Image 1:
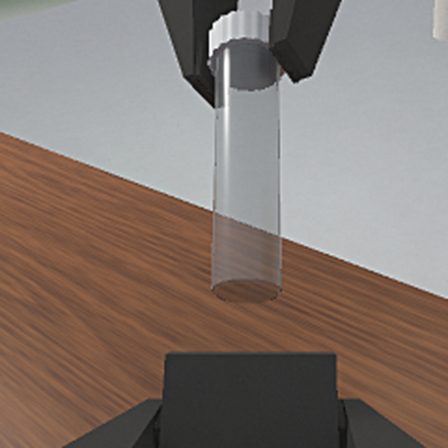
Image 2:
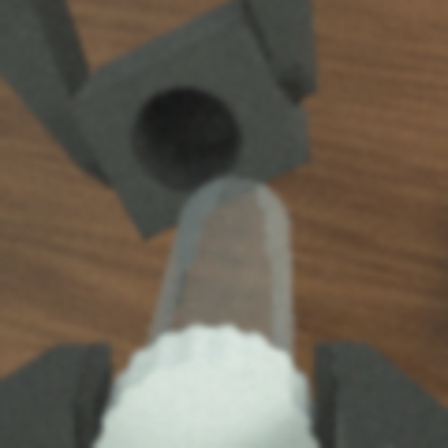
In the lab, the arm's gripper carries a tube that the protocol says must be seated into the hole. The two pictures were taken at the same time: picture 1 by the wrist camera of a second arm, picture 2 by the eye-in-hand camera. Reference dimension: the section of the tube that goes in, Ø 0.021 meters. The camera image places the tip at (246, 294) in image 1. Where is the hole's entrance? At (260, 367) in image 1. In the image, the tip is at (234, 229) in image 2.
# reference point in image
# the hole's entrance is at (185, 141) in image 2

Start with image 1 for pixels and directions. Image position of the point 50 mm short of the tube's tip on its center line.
(247, 146)

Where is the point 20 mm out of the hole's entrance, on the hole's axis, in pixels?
(261, 296)

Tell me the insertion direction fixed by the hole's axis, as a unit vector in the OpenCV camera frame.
[0.00, 0.96, -0.29]

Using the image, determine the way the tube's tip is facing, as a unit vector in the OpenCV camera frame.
[0.02, 0.96, -0.27]

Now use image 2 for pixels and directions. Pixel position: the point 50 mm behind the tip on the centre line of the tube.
(223, 328)

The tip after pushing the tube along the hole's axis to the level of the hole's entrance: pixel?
(239, 189)

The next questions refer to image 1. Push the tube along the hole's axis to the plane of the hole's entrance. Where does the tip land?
(244, 379)

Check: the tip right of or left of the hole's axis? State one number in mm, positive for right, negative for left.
-4.3

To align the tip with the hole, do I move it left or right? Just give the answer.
right

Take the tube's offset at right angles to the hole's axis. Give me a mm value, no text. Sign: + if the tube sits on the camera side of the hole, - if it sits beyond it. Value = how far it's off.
-14.7

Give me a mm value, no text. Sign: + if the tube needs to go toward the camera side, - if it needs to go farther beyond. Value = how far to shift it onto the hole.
14.7

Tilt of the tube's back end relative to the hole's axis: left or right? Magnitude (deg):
left, 1°

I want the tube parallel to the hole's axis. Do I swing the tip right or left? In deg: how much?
left, 1°
